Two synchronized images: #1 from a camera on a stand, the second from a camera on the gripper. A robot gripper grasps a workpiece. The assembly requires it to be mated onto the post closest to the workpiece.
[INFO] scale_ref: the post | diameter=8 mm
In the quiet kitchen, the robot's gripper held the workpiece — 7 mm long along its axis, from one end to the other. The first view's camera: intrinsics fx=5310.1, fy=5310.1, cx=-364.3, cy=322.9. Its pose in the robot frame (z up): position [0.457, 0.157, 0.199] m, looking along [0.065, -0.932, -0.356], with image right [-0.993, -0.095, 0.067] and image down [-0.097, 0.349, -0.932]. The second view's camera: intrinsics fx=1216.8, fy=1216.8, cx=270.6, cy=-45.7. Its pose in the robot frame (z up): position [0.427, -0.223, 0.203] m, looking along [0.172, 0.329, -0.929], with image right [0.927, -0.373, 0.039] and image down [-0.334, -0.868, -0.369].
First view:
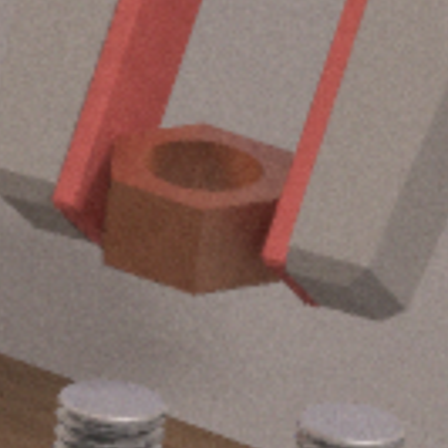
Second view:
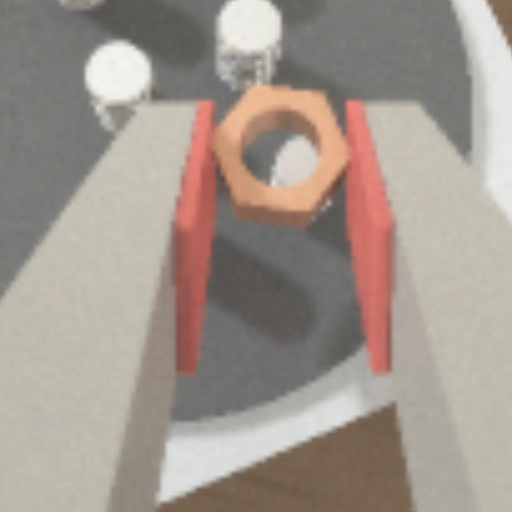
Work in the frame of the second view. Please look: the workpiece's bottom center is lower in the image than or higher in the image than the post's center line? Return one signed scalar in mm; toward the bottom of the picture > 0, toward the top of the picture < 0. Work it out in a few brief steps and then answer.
Bottom at (280, 166), post at (309, 166)
Gap along the axis ≈ 11.4 mm
Pushed straight on, it lands at (275, 186)
Its miss has a component of 20.0 px toward the bottom of the picture
Scale that way ≈ 8.51 px/mm
Offset = 20.0 / 8.51 = 2.4 mm
So: 2.4

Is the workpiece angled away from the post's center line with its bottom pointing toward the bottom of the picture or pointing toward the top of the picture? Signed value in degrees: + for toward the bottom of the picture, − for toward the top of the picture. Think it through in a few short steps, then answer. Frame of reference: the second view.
Bottom at (280, 166)
10 mm back along its center line: (280, 136)
If it were straight, that would be at (284, 145)
The difference has a component of 9.1 px toward the top of the picture
At about 9.8 px/mm, that's 9.1 / 9.8 = 0.9 mm
Its upper end leans asin(0.9 / 10) = 5° that way, so its bottom points toward the bottom of the picture
So: 5

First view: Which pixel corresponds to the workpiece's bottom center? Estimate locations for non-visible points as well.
(192, 252)

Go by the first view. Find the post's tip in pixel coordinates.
(112, 398)

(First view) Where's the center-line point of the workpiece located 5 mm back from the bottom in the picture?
(200, 188)

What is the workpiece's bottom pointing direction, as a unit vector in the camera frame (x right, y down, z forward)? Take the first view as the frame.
[-0.06, 0.89, 0.45]

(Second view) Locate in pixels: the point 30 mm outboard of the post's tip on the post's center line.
(330, 101)

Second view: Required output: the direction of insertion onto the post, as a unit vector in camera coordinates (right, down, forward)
[-0.04, 0.37, 0.93]

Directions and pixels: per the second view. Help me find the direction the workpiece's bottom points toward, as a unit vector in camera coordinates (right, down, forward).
[0.00, 0.45, 0.89]

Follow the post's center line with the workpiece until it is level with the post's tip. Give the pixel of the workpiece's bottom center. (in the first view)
(176, 400)

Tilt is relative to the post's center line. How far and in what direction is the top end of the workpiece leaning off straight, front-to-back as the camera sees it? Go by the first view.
6° toward the camera

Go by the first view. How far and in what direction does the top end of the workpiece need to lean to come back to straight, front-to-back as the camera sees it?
6° away from the camera

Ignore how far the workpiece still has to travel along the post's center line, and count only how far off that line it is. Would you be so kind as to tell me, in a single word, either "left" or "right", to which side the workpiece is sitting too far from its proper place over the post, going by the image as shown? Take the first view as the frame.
right

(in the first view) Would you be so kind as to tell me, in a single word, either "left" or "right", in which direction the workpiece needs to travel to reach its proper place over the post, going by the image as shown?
left
